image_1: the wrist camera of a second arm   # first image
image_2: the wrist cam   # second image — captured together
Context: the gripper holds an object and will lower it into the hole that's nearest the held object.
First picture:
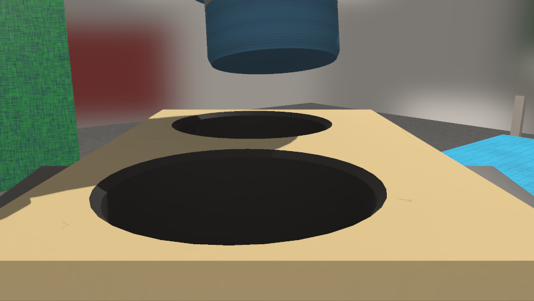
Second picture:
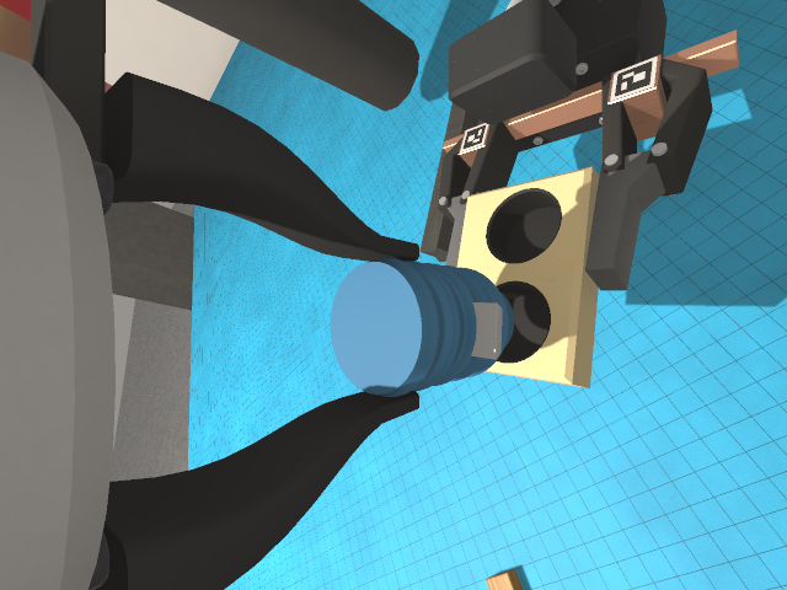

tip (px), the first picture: [273, 63]
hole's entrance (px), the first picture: [252, 122]
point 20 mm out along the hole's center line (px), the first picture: [251, 22]
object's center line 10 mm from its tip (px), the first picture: [271, 15]
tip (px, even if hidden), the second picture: [482, 320]
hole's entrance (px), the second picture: [509, 321]
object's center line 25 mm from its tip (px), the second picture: [443, 323]
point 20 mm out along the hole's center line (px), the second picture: [481, 309]
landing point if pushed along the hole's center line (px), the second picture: [498, 326]
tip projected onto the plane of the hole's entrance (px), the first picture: [273, 120]
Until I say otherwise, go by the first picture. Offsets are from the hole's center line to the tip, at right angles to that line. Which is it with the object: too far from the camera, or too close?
Too far from the camera, 2 mm.
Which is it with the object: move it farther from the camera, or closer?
Move it closer to the camera, 2 mm.
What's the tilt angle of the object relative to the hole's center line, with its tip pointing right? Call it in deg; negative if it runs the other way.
3
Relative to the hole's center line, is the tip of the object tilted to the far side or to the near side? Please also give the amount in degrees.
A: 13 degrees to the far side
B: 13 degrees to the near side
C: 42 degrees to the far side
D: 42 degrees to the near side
B
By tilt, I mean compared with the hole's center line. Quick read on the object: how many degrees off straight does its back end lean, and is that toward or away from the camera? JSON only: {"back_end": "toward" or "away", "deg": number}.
{"back_end": "away", "deg": 13}
